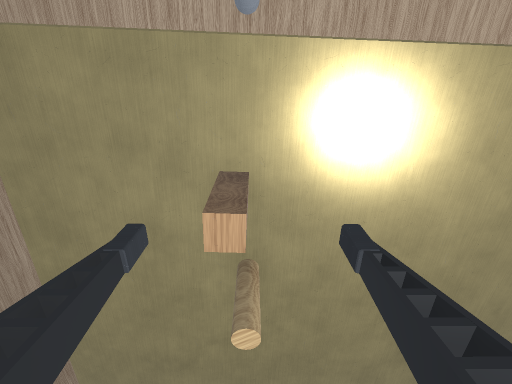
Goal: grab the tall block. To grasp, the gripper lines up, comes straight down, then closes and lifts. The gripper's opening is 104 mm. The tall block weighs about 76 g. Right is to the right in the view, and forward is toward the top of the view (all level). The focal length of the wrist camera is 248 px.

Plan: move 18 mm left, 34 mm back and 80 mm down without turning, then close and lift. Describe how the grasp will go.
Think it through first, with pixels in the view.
Open fingertips: [169, 218] and [286, 218]
Their height above the table: 78 mm
Way in: clear.
The fingers overlap it by 26 mm from their tips.
Width at the pads: 33 mm
Once gripped, the pads press on it head-on.
Weight: about 76 g
Center of mass: [230, 205], 1 mm horizontally from the middle of where it's gripped
The pads can hold that.
Answer: It's held firmly, and lifts cleanly.

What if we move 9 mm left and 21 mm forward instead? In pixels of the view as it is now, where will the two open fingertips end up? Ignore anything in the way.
[123, 199] and [328, 200]

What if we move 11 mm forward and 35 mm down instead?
[165, 190] and [325, 190]

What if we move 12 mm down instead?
[155, 223] and [333, 223]

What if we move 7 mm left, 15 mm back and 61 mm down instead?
[172, 208] and [304, 208]
